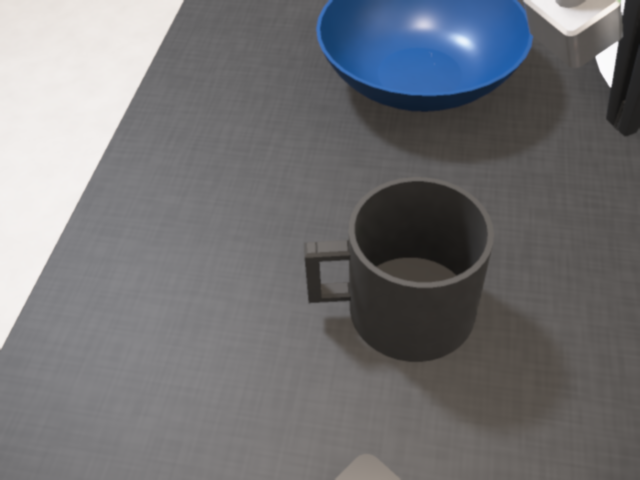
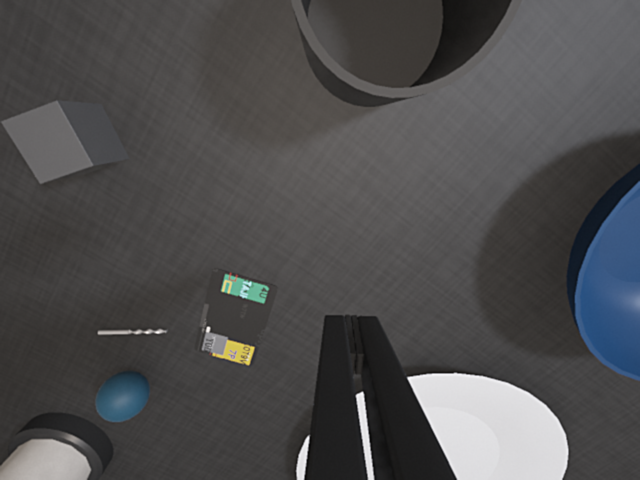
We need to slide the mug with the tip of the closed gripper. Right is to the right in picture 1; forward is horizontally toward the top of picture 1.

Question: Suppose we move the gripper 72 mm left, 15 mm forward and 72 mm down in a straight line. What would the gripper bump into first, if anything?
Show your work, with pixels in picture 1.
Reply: Path of the gripper's tip: (620, 127) to (473, 196)
Height above the table: 131 mm to 59 mm
Nothing is in the way.
Answer: Nothing
